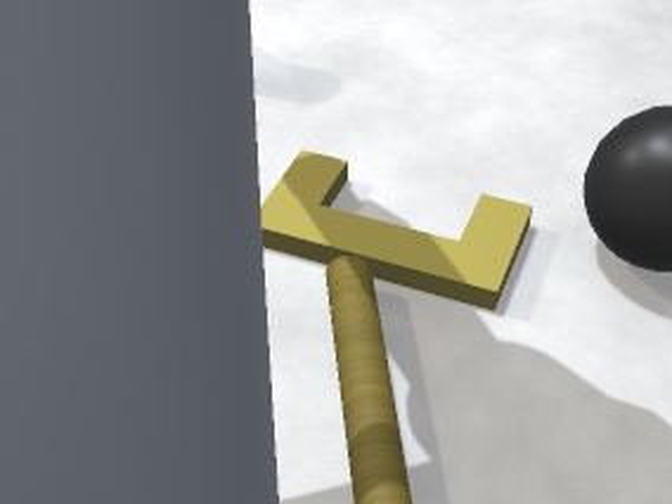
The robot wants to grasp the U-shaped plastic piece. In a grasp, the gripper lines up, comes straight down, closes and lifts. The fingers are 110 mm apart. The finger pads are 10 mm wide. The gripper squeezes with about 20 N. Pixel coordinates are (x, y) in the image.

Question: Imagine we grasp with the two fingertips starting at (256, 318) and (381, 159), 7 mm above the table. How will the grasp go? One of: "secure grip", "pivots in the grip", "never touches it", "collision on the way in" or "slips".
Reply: secure grip
